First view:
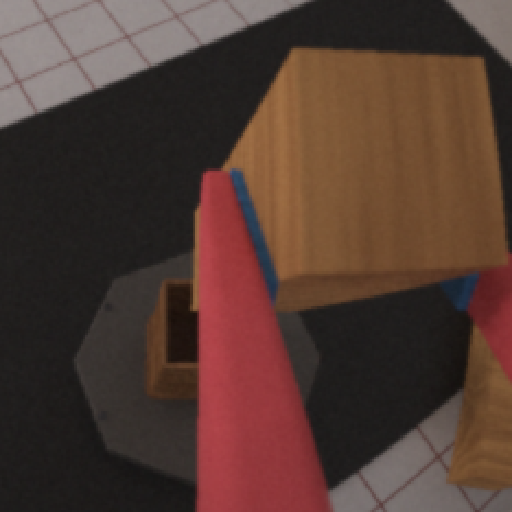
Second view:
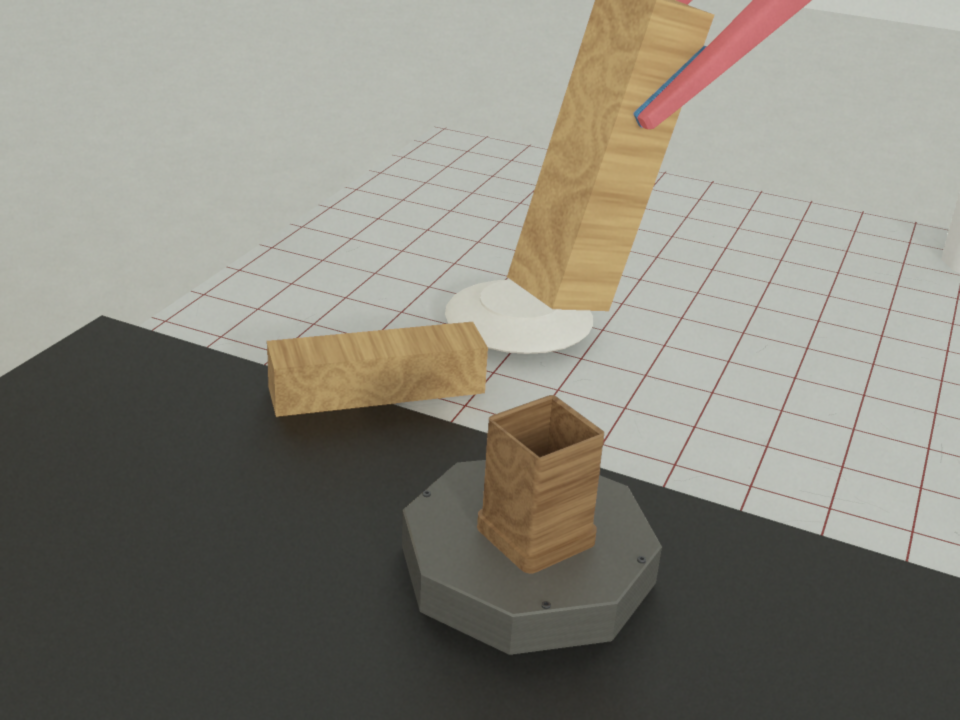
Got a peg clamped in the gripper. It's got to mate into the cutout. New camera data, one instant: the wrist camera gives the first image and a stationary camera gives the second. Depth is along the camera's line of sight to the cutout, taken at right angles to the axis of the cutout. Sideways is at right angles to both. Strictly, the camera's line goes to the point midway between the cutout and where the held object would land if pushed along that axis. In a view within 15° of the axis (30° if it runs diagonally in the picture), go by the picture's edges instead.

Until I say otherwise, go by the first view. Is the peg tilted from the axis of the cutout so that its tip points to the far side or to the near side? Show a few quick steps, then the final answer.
Tip at [243, 262]
50 mm back along its center line: [280, 239]
If it were straight, that would be at [280, 187]
The difference has a component of 42.7 px to the near side
At about 3.41 px/mm, that's 42.7 / 3.41 = 12.5 mm
Its top leans asin(12.5 / 50) = 14° that way, so its tip points to the far side
So: far side
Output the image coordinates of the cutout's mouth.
[208, 322]
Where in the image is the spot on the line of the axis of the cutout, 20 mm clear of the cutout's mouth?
[217, 307]
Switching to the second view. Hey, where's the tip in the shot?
[557, 294]
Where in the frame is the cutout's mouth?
[546, 425]
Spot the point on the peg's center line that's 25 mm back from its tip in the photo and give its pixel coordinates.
[576, 239]
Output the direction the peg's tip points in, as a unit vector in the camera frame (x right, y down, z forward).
[-0.28, 0.89, 0.36]
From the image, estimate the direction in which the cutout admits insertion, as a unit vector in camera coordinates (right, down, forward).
[-0.05, 0.86, 0.51]
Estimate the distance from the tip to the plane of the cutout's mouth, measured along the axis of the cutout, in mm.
66.3
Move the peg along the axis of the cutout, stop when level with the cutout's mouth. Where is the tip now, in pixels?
[545, 424]
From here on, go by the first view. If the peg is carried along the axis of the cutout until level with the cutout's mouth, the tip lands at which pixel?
[211, 322]
